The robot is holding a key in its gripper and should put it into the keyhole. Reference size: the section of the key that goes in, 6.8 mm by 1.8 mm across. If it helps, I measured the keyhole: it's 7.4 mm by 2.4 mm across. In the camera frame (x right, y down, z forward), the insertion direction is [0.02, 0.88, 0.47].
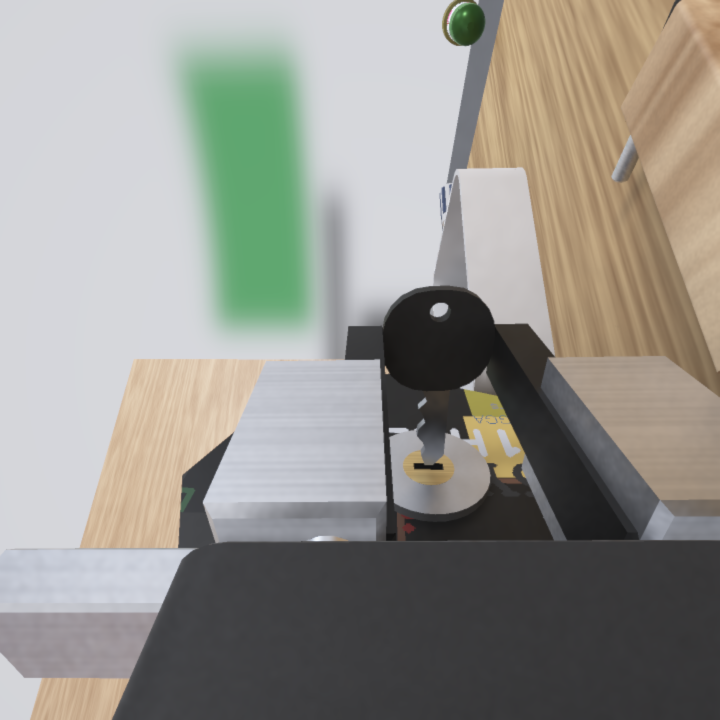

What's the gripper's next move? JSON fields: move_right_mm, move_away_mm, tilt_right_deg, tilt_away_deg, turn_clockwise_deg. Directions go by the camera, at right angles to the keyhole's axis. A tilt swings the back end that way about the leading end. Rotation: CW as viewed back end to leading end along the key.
{"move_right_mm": 0.1, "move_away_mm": 1.6, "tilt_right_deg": 0, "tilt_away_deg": 0, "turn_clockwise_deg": 2}
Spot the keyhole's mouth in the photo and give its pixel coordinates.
[428, 466]
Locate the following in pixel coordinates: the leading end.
[428, 462]
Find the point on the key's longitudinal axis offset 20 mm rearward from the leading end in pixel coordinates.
[433, 392]
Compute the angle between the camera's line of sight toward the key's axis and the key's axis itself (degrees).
49
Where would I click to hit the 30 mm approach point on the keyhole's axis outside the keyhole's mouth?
[436, 360]
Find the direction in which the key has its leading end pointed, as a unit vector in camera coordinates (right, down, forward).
[0.02, 0.88, 0.47]
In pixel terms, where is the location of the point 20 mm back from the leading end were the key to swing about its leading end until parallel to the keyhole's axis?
[433, 392]
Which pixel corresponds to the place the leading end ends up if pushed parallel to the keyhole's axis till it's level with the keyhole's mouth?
[427, 470]
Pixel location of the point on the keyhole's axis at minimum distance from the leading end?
[429, 458]
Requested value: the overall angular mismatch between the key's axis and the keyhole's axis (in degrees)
0
